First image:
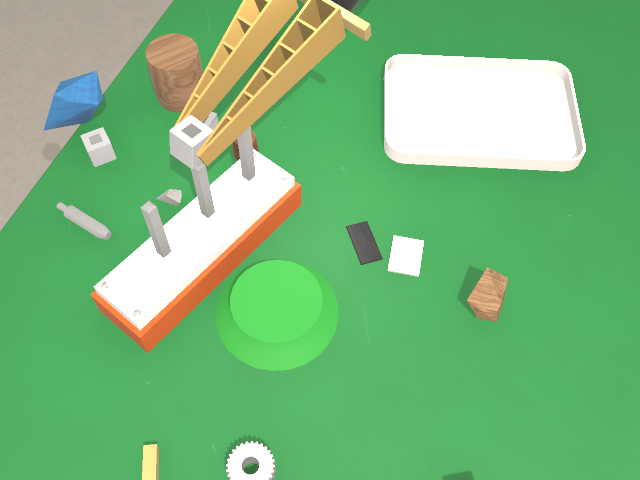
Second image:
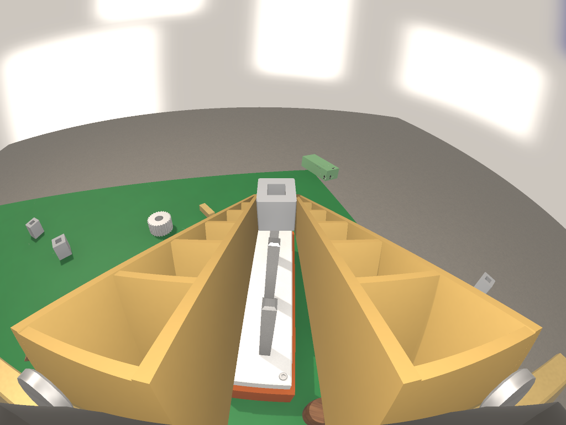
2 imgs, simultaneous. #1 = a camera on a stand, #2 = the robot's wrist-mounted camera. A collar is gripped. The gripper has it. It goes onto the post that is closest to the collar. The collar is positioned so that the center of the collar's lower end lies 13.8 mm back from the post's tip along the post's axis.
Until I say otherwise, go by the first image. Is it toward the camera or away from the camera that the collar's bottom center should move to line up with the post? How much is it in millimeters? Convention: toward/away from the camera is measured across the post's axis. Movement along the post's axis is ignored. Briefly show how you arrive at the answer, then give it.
The first image: bottom at (191,153), post at (197,163)
The second image: bottom at (276,218), post at (274,240)
Let g be the gap along the axis, d the offset away from the first image's camera, and s the offset to the right in the first image
s ≈ -2.4 mm
In the first image it looks 7.3 mm out along the axis: 0.63 g + 0.78 d = 7.3
In the second image it looks 12.3 mm out along the axis: 0.75 g - 0.37 d - 0.55 s = 12.3
Solving: g = 13.8 mm, d = -1.8 mm
Answer: 1.8 mm away
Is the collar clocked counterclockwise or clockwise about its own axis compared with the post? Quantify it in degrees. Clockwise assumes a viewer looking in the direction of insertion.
3° counterclockwise
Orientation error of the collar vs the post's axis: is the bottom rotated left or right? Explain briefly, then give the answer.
Bottom at (191,153)
20 mm back along its center line: (191,131)
If it were straight, that would be at (186,132)
The difference has a component of 5.1 px right
At about 1.65 px/mm, that's 5.1 / 1.65 = 3.1 mm
Its top leans asin(3.1 / 20) = 9° that way, so its bottom points left
Answer: Left
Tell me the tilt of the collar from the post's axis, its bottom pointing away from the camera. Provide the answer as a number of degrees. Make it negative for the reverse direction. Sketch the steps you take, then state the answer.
If it were straight, the collar would be seen about 40° from end-on
It's seen about 42° from end-on
Its top leans 42 - 40 = 2° away from the camera, so its bottom points toward the camera
Answer: -2
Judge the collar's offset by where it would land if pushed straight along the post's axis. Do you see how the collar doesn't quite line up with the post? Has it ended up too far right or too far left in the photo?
It's ended up too far left.
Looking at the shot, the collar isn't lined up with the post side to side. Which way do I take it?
Right
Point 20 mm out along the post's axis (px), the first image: (193,144)
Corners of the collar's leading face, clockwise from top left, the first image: (169,153), (190,137), (213,153), (192,169)
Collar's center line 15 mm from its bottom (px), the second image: (276,197)
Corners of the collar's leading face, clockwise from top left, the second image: (259,206), (292,206), (294,231), (258,231)
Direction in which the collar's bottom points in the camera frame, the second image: [0.00, 0.73, 0.68]
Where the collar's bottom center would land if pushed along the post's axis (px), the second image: (274,237)
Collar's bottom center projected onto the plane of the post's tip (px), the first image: (194,166)
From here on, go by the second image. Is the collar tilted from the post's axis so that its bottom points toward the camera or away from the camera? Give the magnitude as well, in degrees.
8° away
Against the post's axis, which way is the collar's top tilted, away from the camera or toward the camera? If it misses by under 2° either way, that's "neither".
Toward
